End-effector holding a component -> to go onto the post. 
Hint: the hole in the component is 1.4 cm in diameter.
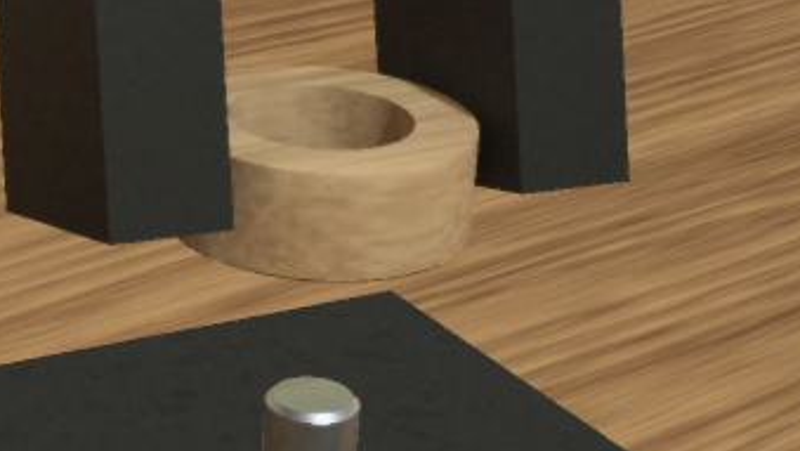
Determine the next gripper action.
It's lined up and straight, so guide it straight on.
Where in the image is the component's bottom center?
(313, 220)
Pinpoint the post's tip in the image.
(312, 395)
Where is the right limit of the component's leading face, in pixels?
(468, 233)
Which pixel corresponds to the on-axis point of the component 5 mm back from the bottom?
(317, 158)
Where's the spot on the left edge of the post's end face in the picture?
(272, 391)
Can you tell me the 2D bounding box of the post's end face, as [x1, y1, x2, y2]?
[272, 376, 353, 413]
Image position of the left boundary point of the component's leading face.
(160, 207)
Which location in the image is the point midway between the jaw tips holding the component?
(314, 196)
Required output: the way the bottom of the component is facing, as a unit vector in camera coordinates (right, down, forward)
[-0.04, 0.95, 0.30]
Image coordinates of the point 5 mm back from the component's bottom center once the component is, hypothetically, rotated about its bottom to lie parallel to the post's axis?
(317, 158)
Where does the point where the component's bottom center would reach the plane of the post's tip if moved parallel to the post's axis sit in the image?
(300, 390)
